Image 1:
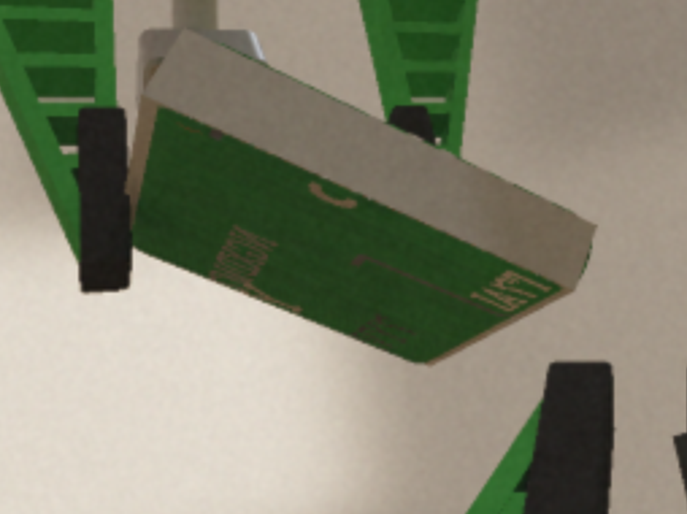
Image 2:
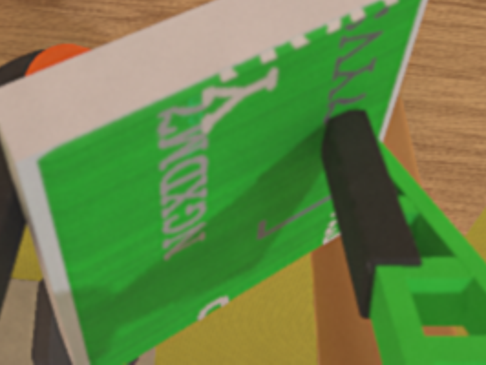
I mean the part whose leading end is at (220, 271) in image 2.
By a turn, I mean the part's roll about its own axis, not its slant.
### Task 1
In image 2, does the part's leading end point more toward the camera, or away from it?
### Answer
Away

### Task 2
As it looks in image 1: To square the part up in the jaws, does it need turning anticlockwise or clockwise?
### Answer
Anticlockwise
